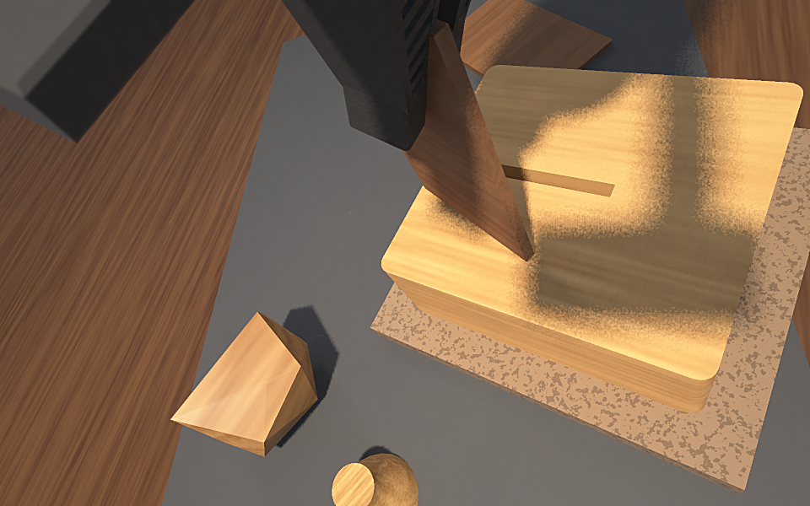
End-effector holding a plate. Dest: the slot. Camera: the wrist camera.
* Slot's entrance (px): x=535, y=176
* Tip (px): x=475, y=218
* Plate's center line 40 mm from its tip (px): x=438, y=145
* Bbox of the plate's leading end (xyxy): [425, 181, 534, 262]
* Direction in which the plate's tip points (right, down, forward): [0.38, 0.48, 0.79]
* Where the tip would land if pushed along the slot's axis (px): x=476, y=222

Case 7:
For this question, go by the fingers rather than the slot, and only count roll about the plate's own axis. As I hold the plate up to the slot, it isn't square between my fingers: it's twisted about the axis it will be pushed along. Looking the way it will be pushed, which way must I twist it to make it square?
Counterclockwise

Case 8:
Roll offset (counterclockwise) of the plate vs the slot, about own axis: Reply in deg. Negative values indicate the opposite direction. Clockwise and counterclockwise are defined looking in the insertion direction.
-20

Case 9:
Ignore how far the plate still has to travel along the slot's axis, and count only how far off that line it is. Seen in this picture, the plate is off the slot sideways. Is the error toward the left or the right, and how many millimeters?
Toward the left, 24.8 mm

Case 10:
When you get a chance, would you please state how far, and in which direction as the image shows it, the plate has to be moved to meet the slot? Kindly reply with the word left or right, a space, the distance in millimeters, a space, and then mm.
right 24.8 mm

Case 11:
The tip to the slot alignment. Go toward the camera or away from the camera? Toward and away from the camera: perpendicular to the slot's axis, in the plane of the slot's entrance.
Away

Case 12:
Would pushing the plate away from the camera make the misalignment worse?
No
